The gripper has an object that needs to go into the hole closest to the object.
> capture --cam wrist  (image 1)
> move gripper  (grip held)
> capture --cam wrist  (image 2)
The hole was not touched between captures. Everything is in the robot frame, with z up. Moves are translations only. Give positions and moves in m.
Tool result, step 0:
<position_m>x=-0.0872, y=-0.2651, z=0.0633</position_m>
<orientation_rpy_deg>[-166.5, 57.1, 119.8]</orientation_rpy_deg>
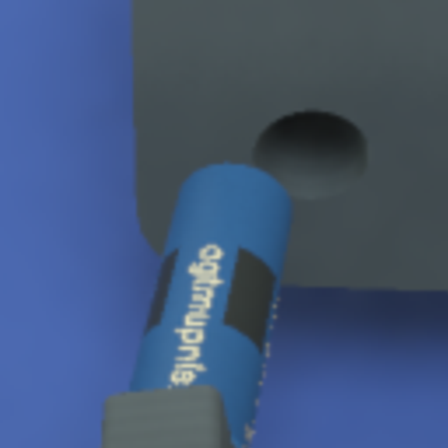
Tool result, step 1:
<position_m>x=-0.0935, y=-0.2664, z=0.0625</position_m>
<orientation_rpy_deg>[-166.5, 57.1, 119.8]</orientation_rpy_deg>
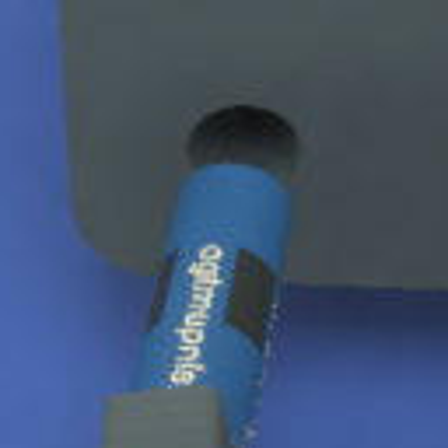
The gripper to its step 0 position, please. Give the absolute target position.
x=-0.0872, y=-0.2651, z=0.0633

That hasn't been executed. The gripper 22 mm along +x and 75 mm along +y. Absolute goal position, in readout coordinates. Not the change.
x=-0.0715, y=-0.1914, z=0.0625
